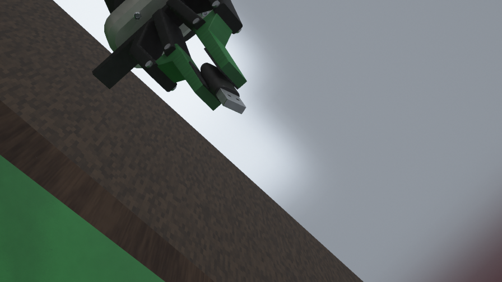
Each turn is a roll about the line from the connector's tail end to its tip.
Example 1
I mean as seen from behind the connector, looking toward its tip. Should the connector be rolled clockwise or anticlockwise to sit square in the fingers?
Anticlockwise
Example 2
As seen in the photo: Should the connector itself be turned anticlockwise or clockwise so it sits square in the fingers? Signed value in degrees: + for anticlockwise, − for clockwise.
-18
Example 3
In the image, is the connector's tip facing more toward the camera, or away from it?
Toward
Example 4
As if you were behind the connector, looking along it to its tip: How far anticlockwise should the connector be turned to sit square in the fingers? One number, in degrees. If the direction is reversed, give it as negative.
18
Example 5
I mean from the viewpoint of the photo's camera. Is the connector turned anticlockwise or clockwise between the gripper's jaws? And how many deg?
18° anticlockwise
